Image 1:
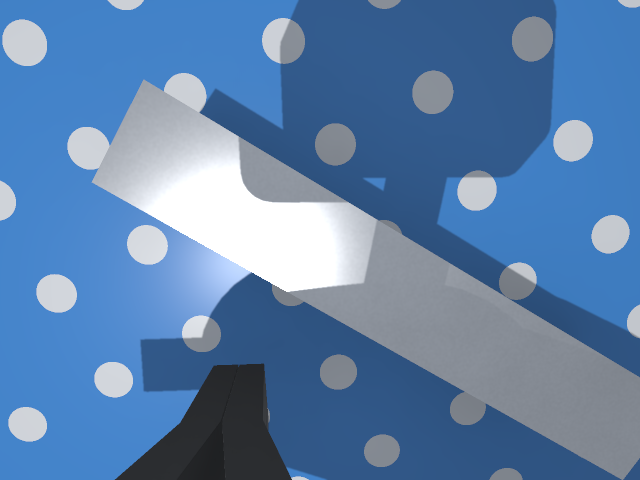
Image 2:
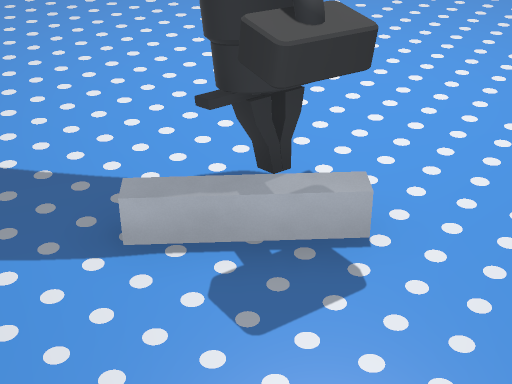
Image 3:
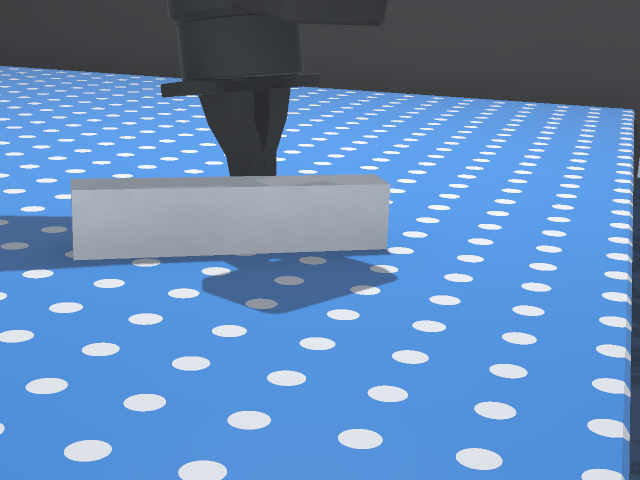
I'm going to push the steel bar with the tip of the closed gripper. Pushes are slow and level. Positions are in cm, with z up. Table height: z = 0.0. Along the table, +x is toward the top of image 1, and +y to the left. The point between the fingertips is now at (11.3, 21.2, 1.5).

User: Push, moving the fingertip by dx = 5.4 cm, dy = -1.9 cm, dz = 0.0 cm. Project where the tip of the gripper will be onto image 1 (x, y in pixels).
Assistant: (314, 181)

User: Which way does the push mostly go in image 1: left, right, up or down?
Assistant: up

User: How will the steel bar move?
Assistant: It slides, and turns clockwise by about 25° (seen from above).

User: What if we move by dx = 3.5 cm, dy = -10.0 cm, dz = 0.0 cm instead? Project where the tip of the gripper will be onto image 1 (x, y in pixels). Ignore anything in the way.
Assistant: (631, 258)

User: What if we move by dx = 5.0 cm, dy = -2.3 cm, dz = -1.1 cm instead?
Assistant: (328, 199)

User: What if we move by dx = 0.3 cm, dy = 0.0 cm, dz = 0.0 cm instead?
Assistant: (241, 381)

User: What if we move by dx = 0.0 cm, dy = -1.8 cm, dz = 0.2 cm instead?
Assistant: (312, 395)
